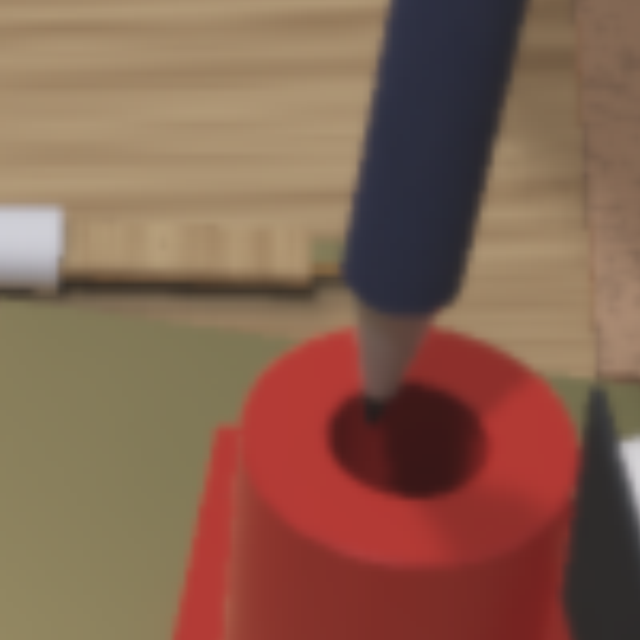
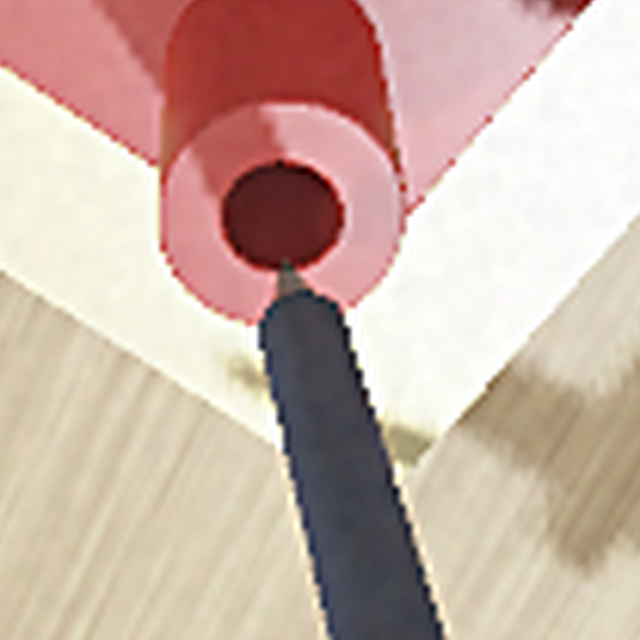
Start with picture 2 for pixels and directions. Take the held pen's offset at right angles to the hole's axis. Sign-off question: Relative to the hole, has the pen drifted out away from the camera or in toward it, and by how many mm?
Out away from the camera, 3.7 mm
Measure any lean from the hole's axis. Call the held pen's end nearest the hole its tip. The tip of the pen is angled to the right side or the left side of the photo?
It is angled to the left side.
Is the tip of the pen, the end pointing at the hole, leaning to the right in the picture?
No
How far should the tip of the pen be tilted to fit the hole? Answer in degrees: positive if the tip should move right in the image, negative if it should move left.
+5°
